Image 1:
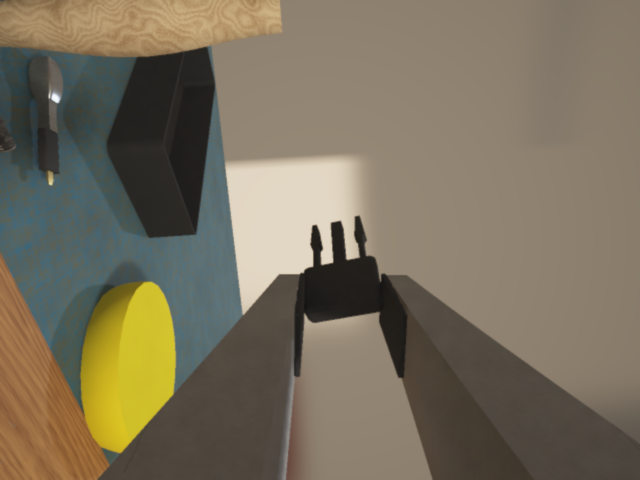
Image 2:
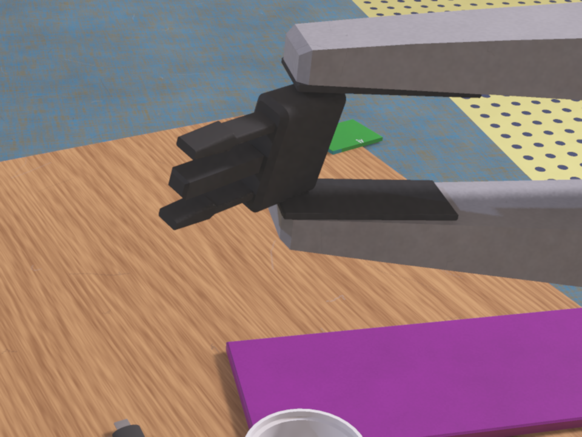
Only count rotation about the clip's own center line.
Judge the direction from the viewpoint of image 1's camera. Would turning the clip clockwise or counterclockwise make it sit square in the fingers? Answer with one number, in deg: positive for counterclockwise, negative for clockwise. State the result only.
-16

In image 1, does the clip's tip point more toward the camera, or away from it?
away

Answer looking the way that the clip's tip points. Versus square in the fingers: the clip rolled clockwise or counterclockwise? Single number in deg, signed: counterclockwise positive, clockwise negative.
16

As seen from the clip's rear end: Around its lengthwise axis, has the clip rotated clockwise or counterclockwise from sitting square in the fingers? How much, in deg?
16° counterclockwise
